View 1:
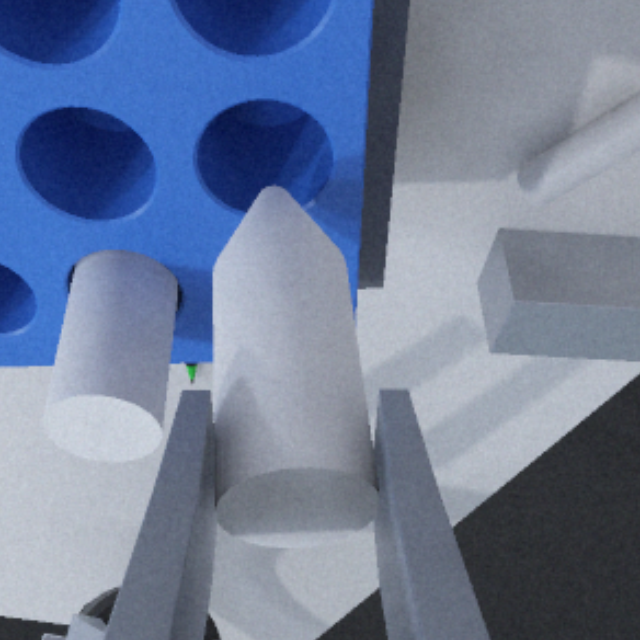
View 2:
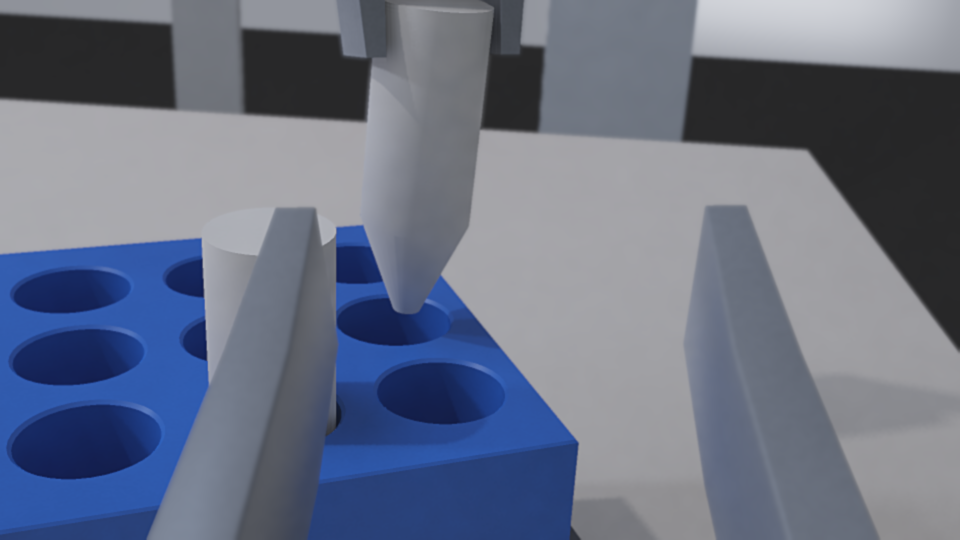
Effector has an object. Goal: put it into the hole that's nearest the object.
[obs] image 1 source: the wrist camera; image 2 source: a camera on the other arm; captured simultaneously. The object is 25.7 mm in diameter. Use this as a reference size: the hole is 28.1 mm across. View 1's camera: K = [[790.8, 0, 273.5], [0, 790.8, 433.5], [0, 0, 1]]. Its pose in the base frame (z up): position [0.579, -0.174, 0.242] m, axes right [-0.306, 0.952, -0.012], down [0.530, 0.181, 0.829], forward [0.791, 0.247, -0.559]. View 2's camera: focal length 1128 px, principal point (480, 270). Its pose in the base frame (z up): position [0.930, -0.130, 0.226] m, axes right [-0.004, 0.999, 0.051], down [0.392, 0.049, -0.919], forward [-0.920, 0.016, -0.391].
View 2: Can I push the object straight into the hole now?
No. Swing the object's rear end 3° to the left, pivoting on its tip. Move the object 3.0 mm to the left and 4.2 mm away from the viewer. Then push it straight in.
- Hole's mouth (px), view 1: (265, 164)
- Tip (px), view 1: (273, 198)
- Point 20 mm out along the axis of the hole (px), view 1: (263, 230)
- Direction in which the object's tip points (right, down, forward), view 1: [-0.05, -0.83, 0.56]
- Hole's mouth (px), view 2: (393, 318)
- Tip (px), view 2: (406, 308)
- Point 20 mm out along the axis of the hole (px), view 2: (395, 243)
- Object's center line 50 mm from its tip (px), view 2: (425, 106)
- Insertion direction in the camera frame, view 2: [-0.05, 0.92, 0.39]
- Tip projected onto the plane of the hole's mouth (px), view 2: (405, 326)
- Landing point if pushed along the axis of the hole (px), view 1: (274, 183)
